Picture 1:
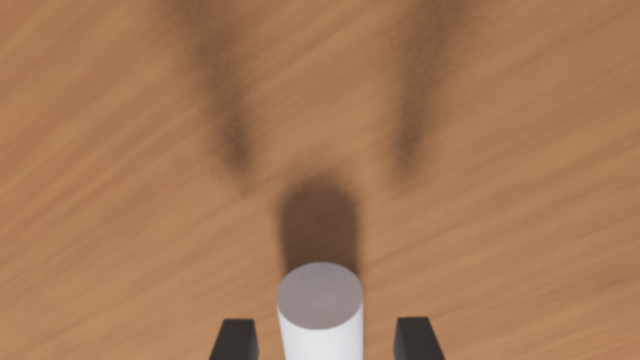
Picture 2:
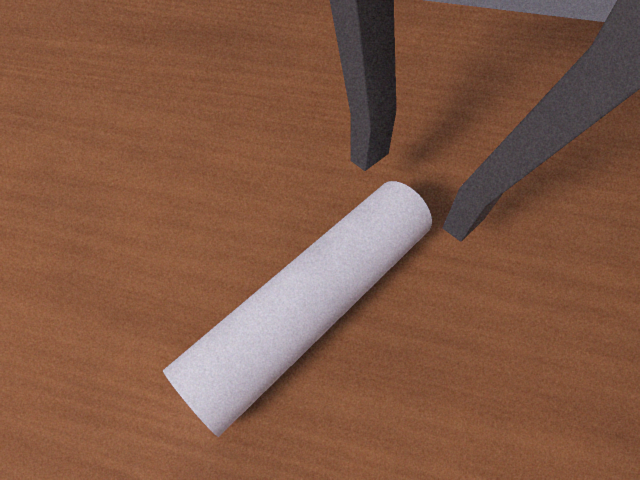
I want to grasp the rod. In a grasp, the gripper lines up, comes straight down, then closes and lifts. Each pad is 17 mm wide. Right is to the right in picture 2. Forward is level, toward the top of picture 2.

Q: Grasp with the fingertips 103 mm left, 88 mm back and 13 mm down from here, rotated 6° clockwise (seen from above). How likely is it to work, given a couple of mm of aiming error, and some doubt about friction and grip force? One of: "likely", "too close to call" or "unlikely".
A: unlikely
